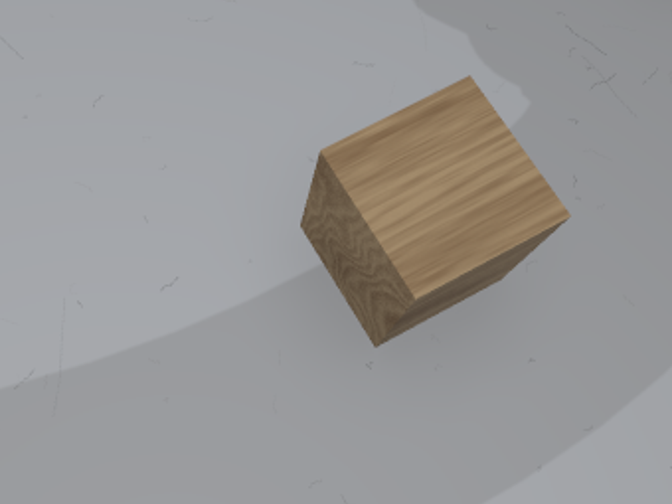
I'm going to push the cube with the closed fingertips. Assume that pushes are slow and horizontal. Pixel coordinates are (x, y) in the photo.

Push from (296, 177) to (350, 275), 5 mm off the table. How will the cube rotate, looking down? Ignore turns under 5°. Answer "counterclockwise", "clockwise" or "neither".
counterclockwise
